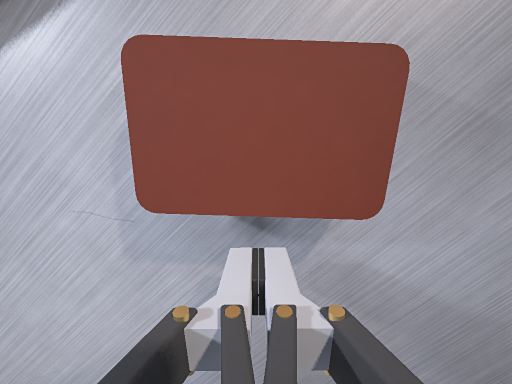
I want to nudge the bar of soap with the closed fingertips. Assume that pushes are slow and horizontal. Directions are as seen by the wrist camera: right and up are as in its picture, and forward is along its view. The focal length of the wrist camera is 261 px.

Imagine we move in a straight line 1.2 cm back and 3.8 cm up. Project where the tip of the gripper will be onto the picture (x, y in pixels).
(259, 176)

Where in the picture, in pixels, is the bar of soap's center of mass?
(262, 133)

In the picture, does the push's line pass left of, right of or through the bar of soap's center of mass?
Through it

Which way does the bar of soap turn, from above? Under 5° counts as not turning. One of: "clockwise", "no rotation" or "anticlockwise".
no rotation

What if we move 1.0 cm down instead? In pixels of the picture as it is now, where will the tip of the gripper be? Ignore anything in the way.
(258, 286)

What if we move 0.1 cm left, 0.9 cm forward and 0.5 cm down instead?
(255, 269)

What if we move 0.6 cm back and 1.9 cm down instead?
(258, 314)
